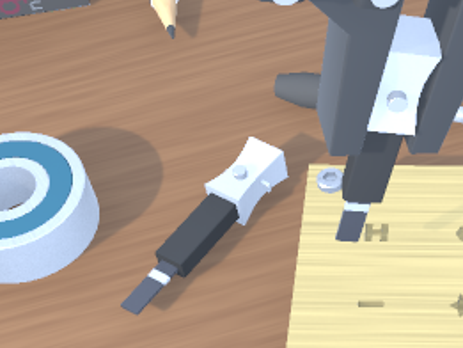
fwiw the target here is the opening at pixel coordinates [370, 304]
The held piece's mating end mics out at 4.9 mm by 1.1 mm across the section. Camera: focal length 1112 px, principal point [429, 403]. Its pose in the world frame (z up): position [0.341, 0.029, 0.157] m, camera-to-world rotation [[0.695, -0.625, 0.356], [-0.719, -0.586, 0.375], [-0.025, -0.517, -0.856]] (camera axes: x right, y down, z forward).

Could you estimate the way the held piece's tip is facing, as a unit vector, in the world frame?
[-0.19, 0.20, -0.96]

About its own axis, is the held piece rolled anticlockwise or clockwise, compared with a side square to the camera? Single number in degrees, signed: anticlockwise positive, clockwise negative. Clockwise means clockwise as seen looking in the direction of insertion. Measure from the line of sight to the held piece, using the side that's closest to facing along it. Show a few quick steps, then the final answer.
Across its tip, its midline runs from [335, 238] to [358, 240]
Square to the camera, that would run from [335, 235] to [358, 243]
So it's rolled about 18° anticlockwise
Final answer: 18

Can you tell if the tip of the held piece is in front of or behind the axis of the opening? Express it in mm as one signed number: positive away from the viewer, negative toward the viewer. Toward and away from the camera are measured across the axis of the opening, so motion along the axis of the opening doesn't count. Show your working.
Tip at [346, 239], opening at [370, 304]
Gap along the axis ≈ 12.6 mm
Pushed straight in, it lands at [352, 277]
Its miss has a component of 28.9 px away from the viewer
Scale that way ≈ 3.76 px/mm
Offset = 28.9 / 3.76 = 7.7 mm
Final answer: 7.7

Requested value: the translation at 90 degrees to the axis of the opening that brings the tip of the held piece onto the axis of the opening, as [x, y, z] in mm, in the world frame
[-2.2, -8.0, 0.0]

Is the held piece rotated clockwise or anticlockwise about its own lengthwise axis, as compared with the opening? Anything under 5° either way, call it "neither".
anticlockwise

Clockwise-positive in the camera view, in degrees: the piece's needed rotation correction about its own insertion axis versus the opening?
9°

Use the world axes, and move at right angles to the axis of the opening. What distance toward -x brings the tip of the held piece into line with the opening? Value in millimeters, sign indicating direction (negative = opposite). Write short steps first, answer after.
Move to the right ≈ 3.2 mm, along [0.78, -0.62, 0.00]
Move away from the viewer ≈ -7.7 mm, along [0.62, 0.78, 0.00]
x: 3.2 × 0.78 + -7.7 × 0.62 = -2.3 mm
Final answer: 2.3

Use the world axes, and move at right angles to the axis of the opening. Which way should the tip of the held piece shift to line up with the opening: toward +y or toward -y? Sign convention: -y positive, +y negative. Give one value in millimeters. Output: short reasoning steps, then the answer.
Move to the right ≈ 3.2 mm, along [0.78, -0.62, 0.00]
Move away from the viewer ≈ -7.7 mm, along [0.62, 0.78, 0.00]
y: 3.2 × -0.62 + -7.7 × 0.78 = -8.0 mm
Final answer: 8.0

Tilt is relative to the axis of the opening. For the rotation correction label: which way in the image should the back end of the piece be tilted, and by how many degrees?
Left, 16°

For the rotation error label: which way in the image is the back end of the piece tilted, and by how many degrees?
Right, 16°

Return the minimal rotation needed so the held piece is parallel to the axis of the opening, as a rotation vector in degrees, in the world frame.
[-11, -11, 0]
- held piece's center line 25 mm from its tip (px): [372, 156]
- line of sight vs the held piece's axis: 40°
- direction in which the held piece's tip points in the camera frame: [-0.25, 0.50, 0.83]
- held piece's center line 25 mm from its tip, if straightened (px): [334, 153]
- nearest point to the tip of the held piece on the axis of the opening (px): [366, 267]
